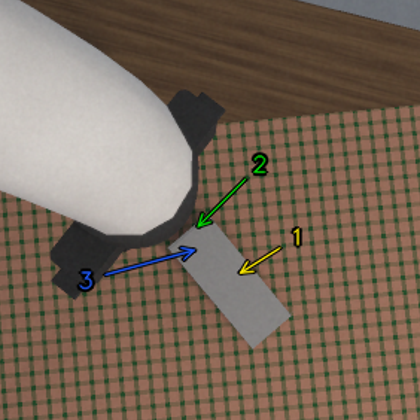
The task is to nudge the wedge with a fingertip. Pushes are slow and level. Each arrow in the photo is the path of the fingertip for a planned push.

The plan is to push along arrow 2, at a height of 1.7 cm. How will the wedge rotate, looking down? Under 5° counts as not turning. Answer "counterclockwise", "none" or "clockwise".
counterclockwise
